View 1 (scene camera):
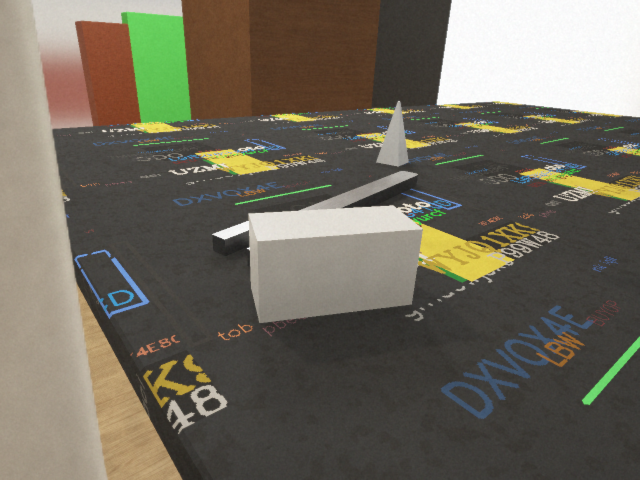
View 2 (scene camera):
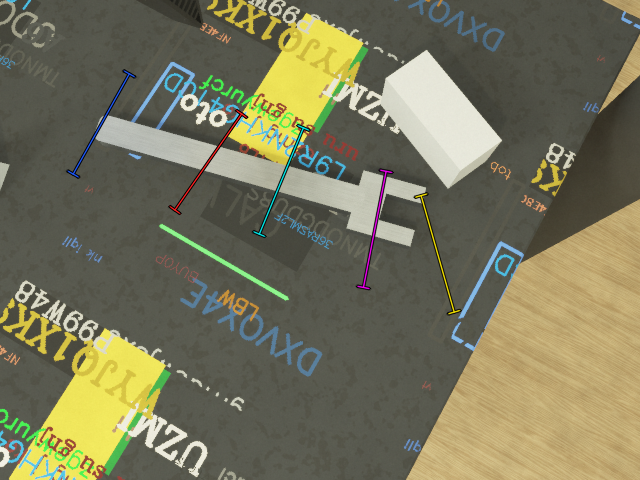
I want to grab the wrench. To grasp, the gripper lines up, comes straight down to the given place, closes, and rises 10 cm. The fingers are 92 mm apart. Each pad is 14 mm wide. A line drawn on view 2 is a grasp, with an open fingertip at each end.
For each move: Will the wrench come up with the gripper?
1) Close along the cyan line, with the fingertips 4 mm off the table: Yes.
